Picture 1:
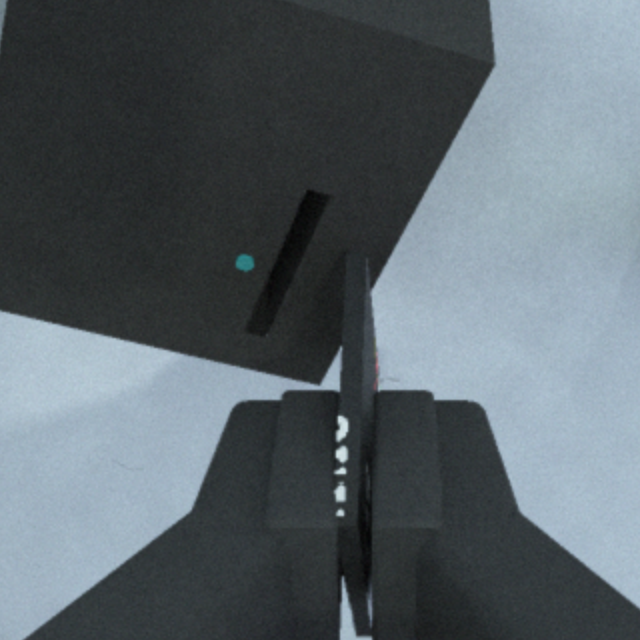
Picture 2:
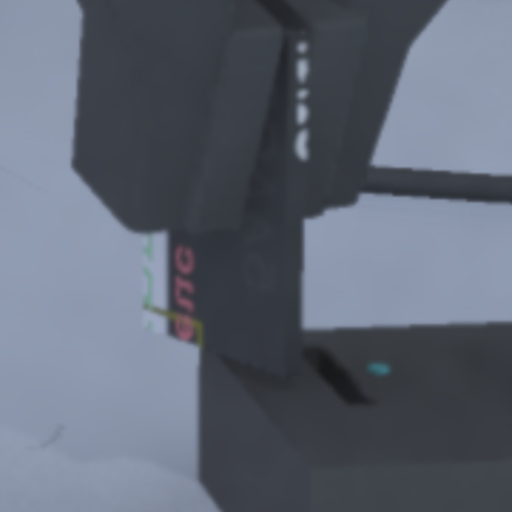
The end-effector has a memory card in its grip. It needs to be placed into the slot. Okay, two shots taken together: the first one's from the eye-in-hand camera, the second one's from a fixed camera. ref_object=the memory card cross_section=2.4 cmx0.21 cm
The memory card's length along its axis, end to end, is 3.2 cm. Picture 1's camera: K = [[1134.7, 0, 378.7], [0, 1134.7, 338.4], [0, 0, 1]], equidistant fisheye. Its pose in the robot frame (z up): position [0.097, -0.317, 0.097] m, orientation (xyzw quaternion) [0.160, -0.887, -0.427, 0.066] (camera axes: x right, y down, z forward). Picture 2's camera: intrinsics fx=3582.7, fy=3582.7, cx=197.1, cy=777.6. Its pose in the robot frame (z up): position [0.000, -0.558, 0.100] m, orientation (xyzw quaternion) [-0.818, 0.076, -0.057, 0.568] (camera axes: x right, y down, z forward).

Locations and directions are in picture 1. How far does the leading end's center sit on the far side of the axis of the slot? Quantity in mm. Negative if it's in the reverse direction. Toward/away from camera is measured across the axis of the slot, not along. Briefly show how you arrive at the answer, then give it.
Picture 1: leading end at (365, 325), slot at (284, 271)
Picture 2: leading end at (220, 350), slot at (333, 372)
Let g be the gap along the axis, d the offset away from picture 1's camera, and s the offset to the right in picture 1
s ≈ 9.1 mm
In picture 1 it looks 5.1 mm out along the axis: 0.74 g + 0.67 d - 0.03 s = 5.1
In picture 2 it looks 1.9 mm out along the axis: 0.97 g + 0.21 d - 0.11 s = 1.9
Solving: g = 1.6 mm, d = 6.2 mm
Answer: +6.2
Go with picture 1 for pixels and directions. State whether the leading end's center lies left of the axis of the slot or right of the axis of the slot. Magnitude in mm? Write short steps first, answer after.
Leading end at (365, 325), slot at (284, 271)
Gap along the axis ≈ 1.7 mm
Pushed straight in, it lands at (365, 314)
Its miss has a component of 83.5 px right
Scale that way ≈ 9.13 px/mm
Offset = 83.5 / 9.13 = 9.1 mm
Answer: 9.1 mm right
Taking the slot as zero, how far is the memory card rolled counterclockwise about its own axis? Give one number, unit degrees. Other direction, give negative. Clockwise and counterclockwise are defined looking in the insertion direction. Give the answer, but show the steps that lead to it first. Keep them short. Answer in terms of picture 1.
Across its leading end, its midline runs from (355, 326) to (374, 325)
Matched to the slot, that would run from (356, 323) to (374, 328)
So it's rolled about 23° counterclockwise
Answer: +23
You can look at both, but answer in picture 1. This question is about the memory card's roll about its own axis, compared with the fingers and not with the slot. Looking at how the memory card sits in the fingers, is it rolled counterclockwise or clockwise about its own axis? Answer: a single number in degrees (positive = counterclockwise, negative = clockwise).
+4
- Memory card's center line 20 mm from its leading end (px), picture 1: (359, 479)
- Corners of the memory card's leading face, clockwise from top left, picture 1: (346, 252), (367, 251), (381, 389), (363, 390)
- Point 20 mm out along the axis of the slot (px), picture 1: (269, 425)
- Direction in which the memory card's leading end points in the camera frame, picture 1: [0.02, -0.78, 0.63]
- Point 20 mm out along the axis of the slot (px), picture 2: (338, 166)
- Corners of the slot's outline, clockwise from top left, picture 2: (294, 343), (318, 342), (376, 403), (349, 404)
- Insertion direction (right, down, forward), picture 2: [-0.01, 0.94, 0.35]
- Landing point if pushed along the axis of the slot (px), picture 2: (220, 368)
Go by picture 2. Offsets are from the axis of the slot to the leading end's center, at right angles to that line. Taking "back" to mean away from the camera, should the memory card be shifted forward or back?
forward
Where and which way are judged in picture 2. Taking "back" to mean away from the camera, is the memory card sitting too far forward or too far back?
too far back
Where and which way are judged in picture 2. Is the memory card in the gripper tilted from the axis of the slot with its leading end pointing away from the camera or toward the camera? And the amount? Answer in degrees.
0°
